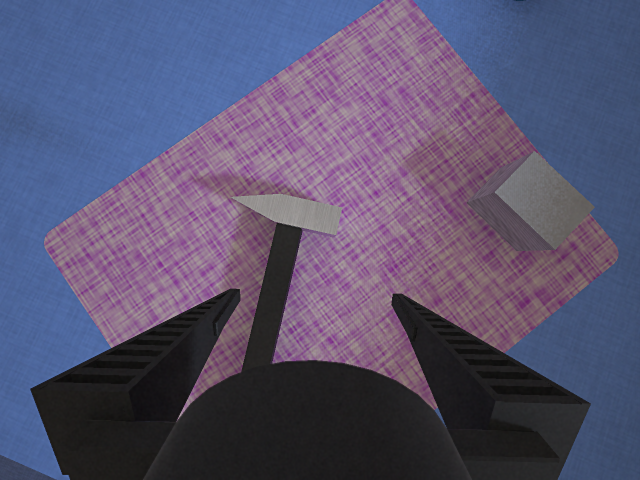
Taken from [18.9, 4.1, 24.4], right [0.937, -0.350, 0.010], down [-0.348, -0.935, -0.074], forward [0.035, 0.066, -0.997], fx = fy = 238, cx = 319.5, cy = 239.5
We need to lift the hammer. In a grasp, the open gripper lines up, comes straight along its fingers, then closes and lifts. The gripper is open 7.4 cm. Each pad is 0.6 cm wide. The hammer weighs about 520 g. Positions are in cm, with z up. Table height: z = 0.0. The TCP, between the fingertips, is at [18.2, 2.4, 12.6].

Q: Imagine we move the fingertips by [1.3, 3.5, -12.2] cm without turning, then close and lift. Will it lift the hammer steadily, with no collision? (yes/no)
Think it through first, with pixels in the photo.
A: Open fingertips: [280, 238] and [353, 240]
Their height above the table: 0.5 cm
Way in: a finger hits the hammer at [275, 245].
Answer: no
